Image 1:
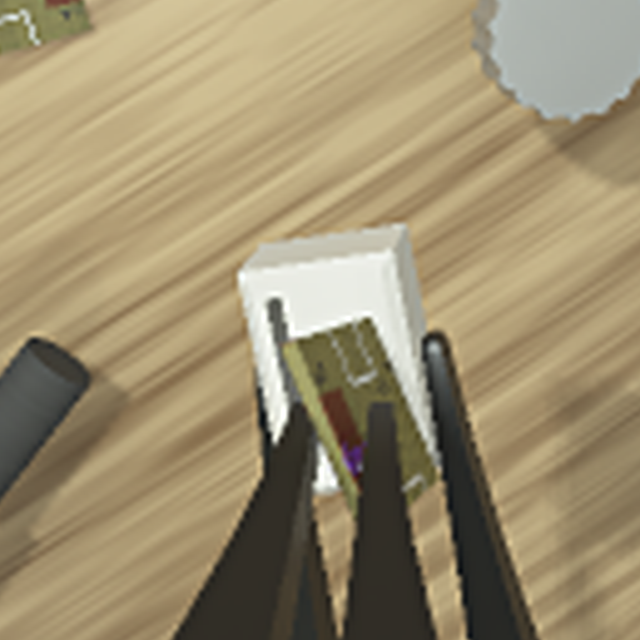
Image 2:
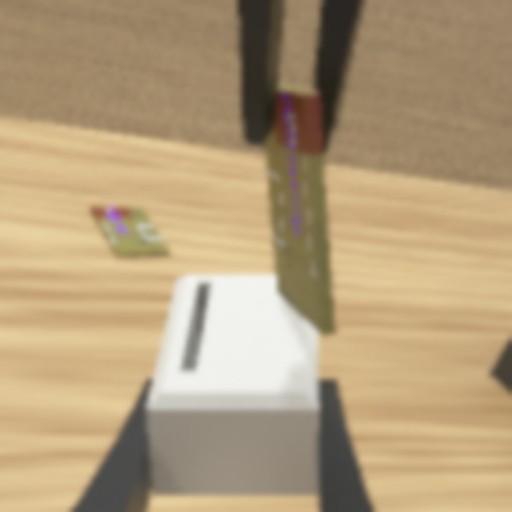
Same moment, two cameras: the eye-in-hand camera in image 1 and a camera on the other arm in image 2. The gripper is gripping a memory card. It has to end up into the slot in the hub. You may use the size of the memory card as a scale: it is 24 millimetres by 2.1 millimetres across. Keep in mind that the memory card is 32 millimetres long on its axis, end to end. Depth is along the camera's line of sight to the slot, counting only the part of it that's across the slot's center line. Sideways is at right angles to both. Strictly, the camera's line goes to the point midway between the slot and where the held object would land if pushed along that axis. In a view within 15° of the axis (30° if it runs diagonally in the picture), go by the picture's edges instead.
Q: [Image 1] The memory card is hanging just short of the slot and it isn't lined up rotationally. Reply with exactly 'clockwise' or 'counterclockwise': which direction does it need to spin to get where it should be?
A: clockwise
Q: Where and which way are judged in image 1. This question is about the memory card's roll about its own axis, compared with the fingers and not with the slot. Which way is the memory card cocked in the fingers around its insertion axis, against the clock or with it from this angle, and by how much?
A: Against the clock, 25.2°
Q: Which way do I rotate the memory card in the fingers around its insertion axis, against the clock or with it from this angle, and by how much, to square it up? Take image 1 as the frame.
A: With the clock, 25.2°
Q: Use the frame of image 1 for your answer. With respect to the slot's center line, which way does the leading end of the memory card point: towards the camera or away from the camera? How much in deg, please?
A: away, 10.2 deg
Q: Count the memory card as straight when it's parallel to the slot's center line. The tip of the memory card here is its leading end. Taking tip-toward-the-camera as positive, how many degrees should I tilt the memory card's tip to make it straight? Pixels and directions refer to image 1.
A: 10.2 degrees
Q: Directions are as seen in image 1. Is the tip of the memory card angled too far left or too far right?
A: Too far right
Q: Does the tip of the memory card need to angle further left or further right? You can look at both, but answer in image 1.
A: Further left
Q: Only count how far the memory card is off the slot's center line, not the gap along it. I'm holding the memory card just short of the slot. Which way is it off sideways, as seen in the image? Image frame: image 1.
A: Right.
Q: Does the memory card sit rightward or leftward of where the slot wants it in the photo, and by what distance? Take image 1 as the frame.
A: Rightward, 15 mm
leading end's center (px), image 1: x=399, y=399
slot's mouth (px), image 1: x=289, y=379
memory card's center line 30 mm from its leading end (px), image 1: x=333, y=436
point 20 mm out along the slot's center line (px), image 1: x=255, y=439
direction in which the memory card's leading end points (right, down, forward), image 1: [0.22, 0.02, 0.97]
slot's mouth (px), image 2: x=196, y=323
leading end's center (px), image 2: x=304, y=313
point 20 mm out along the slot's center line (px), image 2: x=190, y=200
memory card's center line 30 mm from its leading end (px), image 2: x=288, y=102
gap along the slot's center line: 4 mm
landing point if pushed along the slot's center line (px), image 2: x=304, y=336
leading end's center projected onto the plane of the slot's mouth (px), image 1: x=402, y=388
